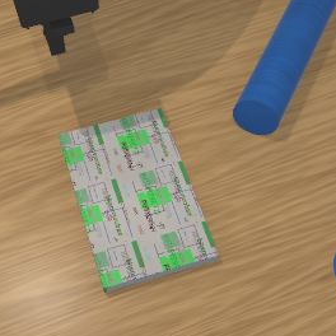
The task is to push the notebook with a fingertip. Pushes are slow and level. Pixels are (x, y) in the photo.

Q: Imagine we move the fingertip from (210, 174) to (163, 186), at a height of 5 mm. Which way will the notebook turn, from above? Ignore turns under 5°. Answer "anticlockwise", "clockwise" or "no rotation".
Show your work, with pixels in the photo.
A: In the photo, it goes mostly left.
The center of mass is at (134, 195).
The push's line passes through the center of mass.
Pushing left, through the center of mass, slides it with almost no turn.
Answer: no rotation
